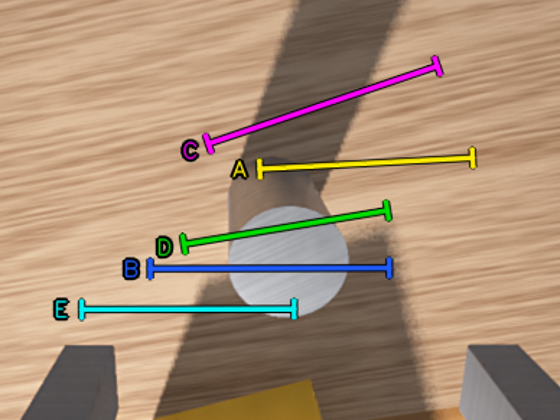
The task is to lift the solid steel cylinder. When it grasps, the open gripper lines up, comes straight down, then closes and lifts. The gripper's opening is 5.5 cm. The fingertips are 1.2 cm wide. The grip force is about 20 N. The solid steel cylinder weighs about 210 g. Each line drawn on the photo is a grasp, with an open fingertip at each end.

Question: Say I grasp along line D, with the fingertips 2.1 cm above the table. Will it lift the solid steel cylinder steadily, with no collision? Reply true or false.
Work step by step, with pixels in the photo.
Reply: Open fingertips: [183, 244] and [387, 210]
Way in: clear.
The fingers overlap it by 2.7 cm from their tips.
Width at the pads: 2.6 cm
Once gripped, the pads press on it head-on.
Weight: about 210 g
Center of mass: [278, 226], 0.2 cm horizontally from the middle of where it's gripped
The pads can hold that.
Answer: true
